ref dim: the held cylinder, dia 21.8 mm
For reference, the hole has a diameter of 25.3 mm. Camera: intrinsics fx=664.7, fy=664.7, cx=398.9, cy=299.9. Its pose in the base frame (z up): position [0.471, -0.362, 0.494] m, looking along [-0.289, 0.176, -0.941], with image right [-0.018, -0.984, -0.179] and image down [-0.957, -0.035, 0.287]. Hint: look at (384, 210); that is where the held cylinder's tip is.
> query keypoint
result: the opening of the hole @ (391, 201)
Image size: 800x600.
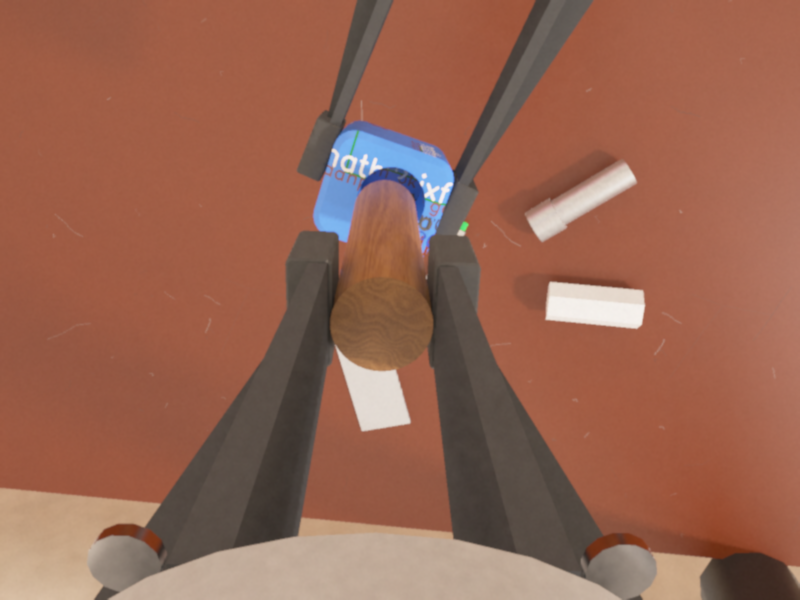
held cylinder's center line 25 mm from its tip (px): (384, 229)
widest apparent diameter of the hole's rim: 68 px
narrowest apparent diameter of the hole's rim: 67 px
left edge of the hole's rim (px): (356, 201)
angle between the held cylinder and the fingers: 0.0°
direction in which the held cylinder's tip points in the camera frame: [-0.01, -0.37, 0.93]

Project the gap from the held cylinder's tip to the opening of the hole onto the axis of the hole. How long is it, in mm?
Unclear when looking along the axis: roughly 2 to 28 mm. A look from the side would settle it.
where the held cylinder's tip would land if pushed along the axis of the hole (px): (385, 203)
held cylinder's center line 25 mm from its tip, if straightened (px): (383, 228)

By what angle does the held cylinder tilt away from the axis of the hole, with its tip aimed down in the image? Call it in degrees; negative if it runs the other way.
-0.9

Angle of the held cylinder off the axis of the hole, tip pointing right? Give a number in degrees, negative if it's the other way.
-0.5

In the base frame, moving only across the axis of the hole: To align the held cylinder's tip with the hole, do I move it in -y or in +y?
-y

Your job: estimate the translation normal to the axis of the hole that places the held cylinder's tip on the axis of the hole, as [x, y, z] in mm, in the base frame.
[0.7, -2.1, -0.3]

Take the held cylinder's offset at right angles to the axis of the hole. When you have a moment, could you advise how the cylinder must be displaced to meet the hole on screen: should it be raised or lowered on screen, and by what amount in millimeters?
Raised, 0.8 mm

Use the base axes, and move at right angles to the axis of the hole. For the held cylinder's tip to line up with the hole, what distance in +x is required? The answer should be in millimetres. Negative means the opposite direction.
0.7
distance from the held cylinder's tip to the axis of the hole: 2.2 mm
